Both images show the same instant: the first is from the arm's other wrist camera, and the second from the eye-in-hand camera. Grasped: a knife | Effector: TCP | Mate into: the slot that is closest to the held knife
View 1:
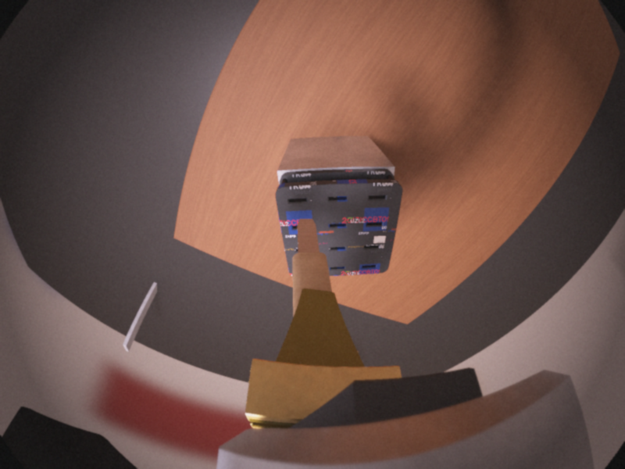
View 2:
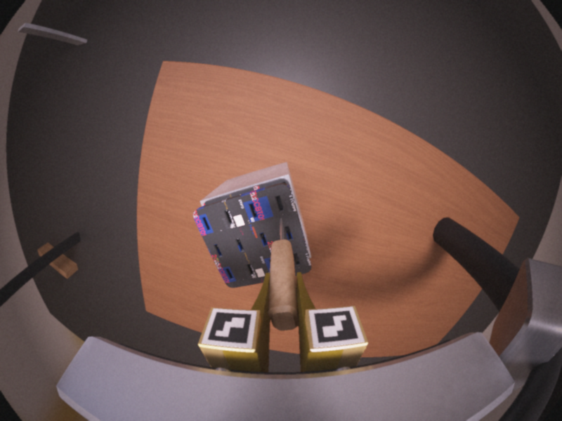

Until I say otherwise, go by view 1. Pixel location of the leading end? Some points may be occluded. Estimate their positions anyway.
(306, 219)
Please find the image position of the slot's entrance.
(297, 200)
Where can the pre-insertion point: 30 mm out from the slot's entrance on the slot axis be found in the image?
(294, 221)
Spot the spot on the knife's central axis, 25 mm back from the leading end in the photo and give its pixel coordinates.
(307, 241)
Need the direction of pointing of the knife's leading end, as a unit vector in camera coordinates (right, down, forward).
[-0.08, -0.61, 0.79]
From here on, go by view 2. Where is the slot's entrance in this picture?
(279, 203)
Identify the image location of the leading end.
(281, 222)
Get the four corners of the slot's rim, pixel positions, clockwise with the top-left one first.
(275, 197), (279, 196), (283, 210), (280, 211)
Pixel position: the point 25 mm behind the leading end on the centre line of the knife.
(282, 237)
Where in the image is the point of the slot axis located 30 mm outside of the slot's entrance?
(279, 214)
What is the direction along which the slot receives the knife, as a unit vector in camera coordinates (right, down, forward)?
[0.00, -0.35, 0.94]
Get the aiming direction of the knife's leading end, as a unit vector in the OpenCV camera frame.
[-0.01, -0.42, 0.91]
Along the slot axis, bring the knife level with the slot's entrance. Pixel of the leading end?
(282, 211)
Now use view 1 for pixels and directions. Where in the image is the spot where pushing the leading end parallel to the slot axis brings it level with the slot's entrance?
(307, 200)
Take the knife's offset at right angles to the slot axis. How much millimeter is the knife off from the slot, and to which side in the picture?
7.8 mm to the right
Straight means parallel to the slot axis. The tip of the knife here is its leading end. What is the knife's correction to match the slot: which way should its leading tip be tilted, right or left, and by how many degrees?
Right, 5 degrees
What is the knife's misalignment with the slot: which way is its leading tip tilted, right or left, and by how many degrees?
Left, 5 degrees
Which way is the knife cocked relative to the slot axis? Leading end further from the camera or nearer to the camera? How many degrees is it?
1 deg further
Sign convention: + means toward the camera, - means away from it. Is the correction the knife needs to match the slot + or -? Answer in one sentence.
The correction is -.
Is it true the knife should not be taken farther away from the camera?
No
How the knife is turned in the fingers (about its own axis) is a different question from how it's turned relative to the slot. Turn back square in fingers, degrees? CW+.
+9°
